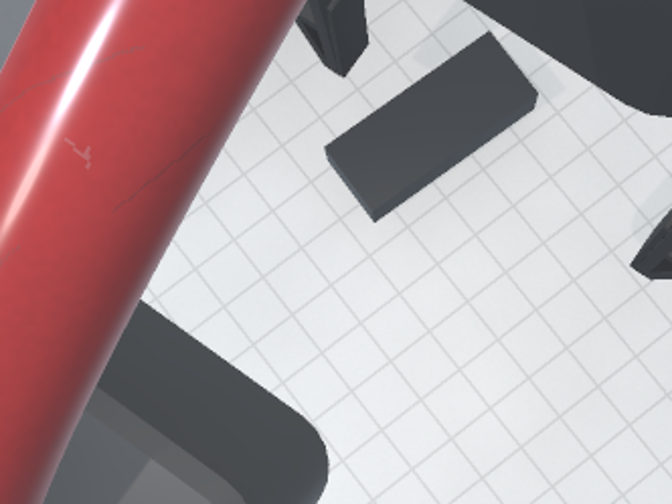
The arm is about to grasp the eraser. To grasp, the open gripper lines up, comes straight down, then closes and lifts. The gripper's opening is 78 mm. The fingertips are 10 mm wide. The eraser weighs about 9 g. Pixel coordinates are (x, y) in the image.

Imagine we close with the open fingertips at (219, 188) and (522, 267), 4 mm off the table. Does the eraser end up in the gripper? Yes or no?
No
